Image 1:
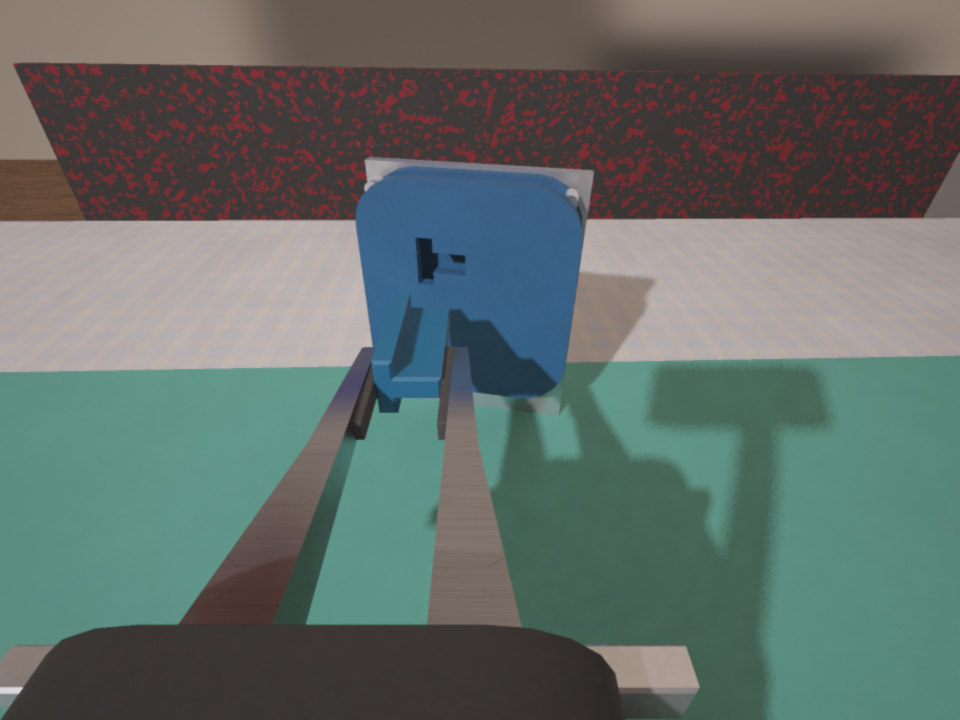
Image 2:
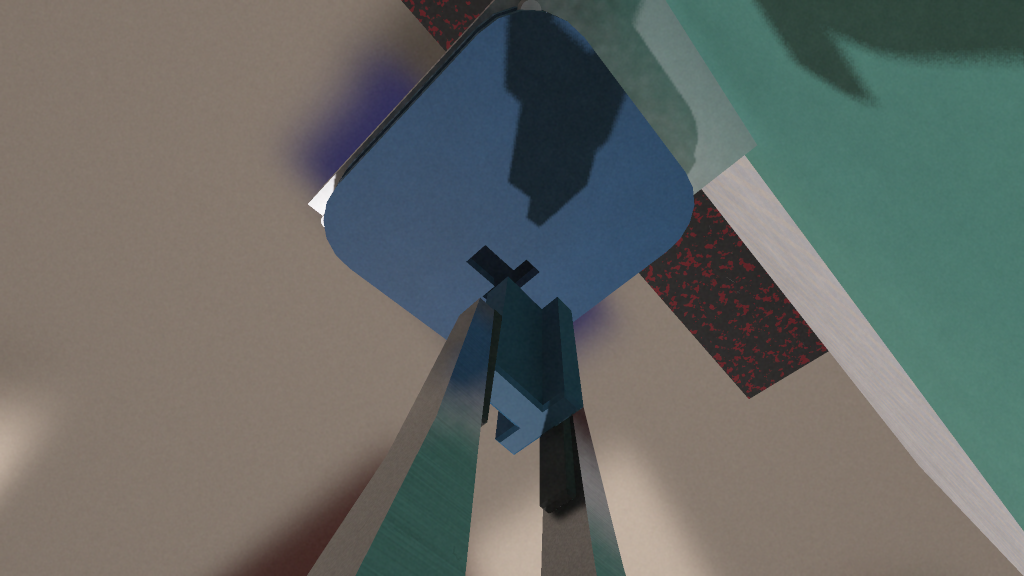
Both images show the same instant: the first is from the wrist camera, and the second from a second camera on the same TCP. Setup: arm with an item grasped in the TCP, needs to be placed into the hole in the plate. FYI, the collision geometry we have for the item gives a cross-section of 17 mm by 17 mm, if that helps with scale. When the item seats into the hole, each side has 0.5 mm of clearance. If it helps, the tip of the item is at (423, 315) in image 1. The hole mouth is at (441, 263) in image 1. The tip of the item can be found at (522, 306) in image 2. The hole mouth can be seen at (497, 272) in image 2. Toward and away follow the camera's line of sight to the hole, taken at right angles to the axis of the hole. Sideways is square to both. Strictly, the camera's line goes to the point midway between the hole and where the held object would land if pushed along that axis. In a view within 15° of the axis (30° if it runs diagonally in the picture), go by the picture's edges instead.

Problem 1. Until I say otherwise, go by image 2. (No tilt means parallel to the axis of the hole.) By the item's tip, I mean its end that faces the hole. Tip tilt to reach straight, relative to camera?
8° toward the camera.
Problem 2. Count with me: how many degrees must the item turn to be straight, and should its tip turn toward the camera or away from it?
8 degrees, toward the camera.
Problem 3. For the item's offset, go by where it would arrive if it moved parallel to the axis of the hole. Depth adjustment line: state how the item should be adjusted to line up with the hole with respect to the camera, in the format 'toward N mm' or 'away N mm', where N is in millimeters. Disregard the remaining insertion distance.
away 4.5 mm
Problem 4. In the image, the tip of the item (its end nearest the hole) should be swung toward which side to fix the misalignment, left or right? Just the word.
left
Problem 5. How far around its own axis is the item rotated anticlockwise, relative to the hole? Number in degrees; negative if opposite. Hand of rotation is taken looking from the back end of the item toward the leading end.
+1
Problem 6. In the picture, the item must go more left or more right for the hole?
More left
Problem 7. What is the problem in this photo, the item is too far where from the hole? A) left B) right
B
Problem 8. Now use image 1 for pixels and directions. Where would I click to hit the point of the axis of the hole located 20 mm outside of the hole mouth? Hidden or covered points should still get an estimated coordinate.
(425, 288)
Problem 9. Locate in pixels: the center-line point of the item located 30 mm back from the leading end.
(412, 370)
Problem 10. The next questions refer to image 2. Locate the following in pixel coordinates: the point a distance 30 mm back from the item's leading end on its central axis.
(517, 379)
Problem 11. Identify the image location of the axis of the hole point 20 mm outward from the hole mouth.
(501, 311)
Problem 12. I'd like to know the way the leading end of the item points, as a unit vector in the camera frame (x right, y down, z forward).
[0.05, -0.43, 0.90]
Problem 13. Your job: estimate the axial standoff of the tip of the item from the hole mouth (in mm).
25.6 mm
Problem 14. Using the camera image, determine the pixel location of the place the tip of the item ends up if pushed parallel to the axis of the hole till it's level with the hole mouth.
(513, 256)
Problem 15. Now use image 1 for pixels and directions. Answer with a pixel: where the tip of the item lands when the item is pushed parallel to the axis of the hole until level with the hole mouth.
(443, 281)
